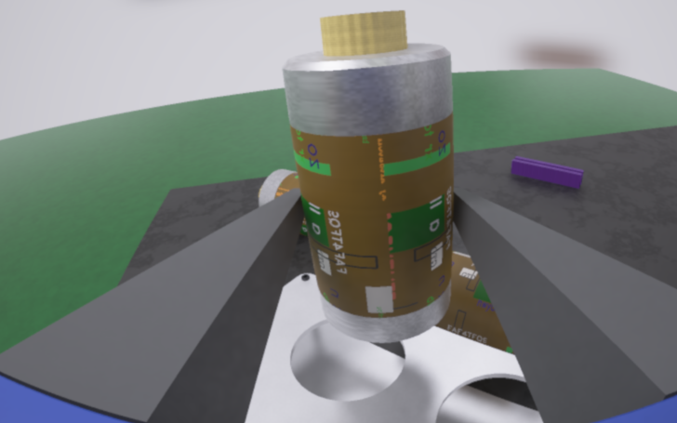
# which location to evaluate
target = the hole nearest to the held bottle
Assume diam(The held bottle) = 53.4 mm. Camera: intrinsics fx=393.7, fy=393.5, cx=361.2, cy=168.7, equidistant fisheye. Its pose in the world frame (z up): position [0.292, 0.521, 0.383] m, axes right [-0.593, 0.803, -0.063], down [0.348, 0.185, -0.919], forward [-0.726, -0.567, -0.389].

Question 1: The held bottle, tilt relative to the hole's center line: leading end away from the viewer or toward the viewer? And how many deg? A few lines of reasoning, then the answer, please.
If it were straight, the held bottle would be seen about 48° from end-on
It's seen about 49° from end-on
Its back end leans 49 - 48 = 1° away from the viewer, so its leading end points toward the viewer
Final answer: 1° toward
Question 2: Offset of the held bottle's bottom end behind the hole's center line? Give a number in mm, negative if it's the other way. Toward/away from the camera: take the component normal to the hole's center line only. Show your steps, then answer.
Leading end at [385, 299], hole at [347, 354]
Gap along the axis ≈ 34.9 mm
Pushed straight in, it lands at [387, 352]
Its miss has a component of 1.8 px toward the viewer
Scale that way ≈ 1.56 px/mm
Offset = 1.8 / 1.56 = 1.2 mm
Final answer: -1.2
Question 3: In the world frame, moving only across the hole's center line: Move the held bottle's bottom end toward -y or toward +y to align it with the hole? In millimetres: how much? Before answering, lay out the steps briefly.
Move to the right ≈ -19.1 mm, along [-0.64, 0.77, 0.00]
Move away from the viewer ≈ 1.2 mm, along [-0.77, -0.64, 0.00]
y: -19.1 × 0.77 + 1.2 × -0.64 = -15.5 mm
Final answer: 15.5 mm -y
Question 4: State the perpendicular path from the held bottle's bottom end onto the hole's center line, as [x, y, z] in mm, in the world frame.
[11.2, -15.5, 0.0]
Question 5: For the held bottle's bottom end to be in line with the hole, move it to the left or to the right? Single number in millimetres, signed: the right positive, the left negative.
-19.1
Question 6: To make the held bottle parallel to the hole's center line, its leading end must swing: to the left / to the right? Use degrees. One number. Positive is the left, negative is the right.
1
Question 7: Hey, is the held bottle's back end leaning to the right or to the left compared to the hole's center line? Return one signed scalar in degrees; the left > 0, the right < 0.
1
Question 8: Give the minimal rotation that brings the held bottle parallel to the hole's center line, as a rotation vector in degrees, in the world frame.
[-2, 0, 0]
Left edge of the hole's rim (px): [290, 356]
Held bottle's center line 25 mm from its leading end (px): [382, 250]
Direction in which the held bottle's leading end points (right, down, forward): [0.09, 0.92, 0.38]
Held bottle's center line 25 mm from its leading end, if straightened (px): [383, 251]
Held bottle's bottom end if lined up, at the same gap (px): [340, 301]
